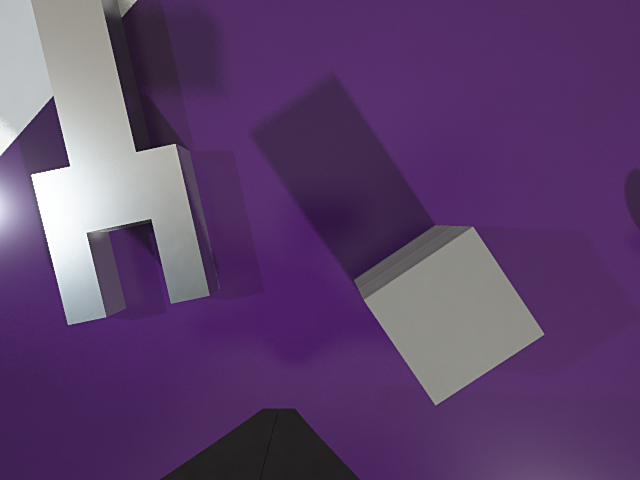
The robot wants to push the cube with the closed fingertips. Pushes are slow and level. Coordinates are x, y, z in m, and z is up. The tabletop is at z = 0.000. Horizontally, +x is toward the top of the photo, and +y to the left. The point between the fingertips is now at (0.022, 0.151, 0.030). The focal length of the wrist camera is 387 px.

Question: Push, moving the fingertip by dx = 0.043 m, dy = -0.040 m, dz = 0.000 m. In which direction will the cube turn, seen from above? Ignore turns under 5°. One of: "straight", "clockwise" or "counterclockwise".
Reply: clockwise

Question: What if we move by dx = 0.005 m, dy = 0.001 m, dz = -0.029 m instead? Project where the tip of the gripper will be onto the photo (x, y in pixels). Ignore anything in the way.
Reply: (284, 371)

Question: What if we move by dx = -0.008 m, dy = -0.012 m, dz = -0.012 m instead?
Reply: (316, 426)

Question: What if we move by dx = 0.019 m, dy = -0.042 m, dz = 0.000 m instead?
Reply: (410, 363)
